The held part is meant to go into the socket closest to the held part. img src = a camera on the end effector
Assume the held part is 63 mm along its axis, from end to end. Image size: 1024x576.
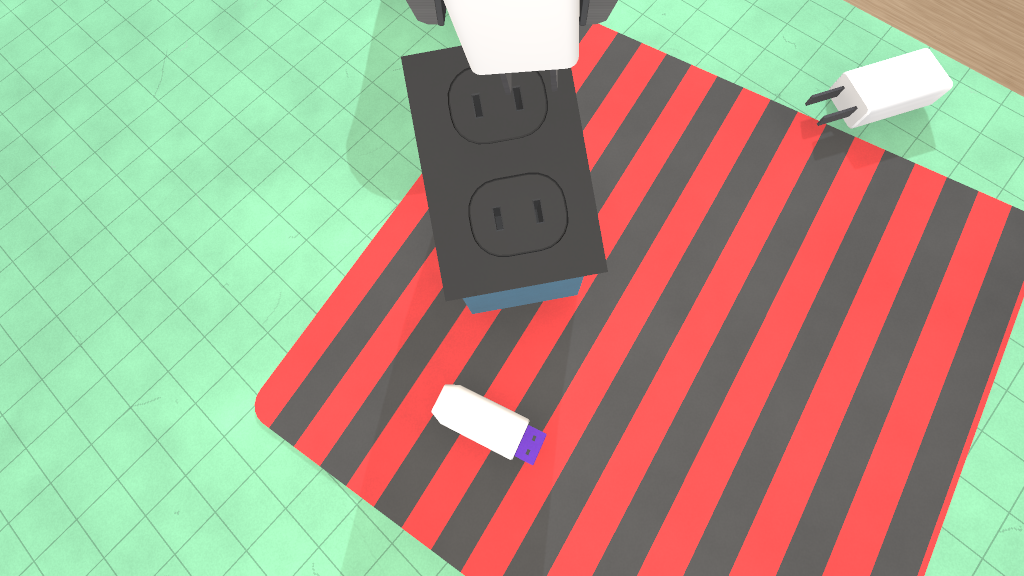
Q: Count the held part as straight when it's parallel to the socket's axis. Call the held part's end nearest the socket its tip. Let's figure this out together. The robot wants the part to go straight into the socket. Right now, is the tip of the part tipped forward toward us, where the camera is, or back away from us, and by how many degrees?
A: Forward toward us, 5.8 degrees.
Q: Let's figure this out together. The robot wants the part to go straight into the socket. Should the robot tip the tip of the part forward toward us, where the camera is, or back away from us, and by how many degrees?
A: Back away from us, 5.8 degrees.
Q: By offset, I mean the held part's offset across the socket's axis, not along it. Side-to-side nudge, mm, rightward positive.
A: -9.8 mm
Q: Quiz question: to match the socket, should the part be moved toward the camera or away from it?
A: Away from it
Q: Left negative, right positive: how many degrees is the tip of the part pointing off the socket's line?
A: 8.2°
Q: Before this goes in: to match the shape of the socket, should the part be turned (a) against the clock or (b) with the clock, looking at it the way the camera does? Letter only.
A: a
